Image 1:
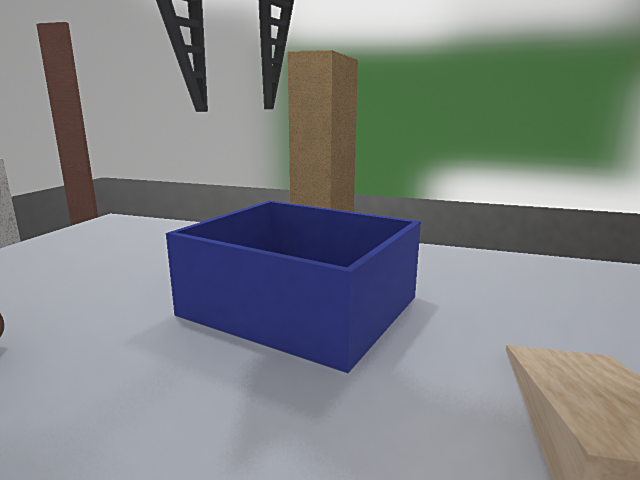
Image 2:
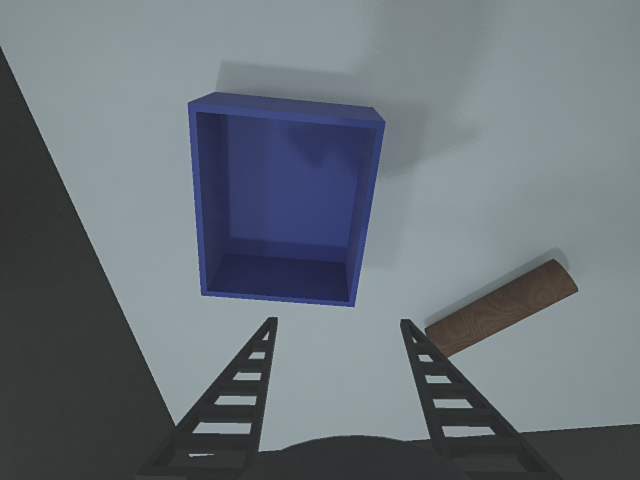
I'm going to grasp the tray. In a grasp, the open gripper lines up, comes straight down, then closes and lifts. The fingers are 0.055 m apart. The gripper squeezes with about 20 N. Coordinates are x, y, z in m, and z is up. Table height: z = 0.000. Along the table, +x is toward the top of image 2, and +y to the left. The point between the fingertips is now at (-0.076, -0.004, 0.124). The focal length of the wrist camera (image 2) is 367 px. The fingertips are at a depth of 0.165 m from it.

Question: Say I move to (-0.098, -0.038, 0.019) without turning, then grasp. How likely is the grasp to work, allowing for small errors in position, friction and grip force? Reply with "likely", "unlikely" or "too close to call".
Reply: likely

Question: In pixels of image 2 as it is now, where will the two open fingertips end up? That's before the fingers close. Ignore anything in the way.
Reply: (342, 250) and (417, 251)

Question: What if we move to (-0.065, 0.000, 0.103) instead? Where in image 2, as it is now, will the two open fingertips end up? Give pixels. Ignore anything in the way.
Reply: (273, 274) and (387, 276)

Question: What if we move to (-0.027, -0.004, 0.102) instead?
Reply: (277, 199) and (402, 201)

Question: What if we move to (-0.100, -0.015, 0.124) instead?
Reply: (304, 360) and (419, 362)

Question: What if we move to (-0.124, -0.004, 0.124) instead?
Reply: (282, 393) and (390, 395)
